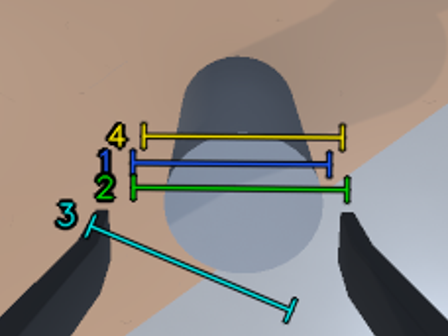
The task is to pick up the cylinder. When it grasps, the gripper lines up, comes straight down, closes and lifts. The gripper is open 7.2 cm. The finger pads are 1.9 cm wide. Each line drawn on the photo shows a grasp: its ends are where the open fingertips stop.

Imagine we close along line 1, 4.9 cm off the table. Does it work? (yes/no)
yes
